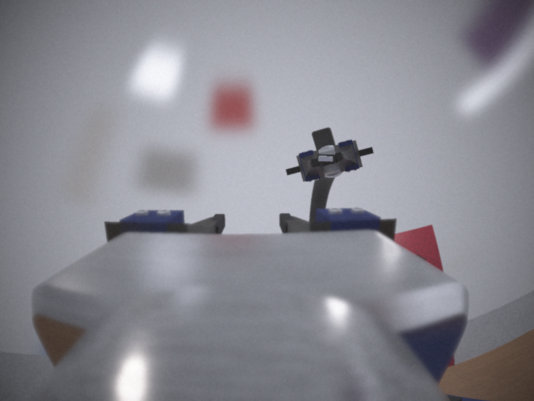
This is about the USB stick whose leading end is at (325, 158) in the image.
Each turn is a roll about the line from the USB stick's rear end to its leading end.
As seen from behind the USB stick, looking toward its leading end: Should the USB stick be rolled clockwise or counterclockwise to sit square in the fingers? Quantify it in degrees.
Clockwise, 15 deg
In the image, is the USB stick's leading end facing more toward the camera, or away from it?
Toward
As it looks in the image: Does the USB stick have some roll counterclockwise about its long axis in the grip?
No
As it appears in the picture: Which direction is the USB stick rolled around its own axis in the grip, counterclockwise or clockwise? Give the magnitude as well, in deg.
Clockwise, 15 deg
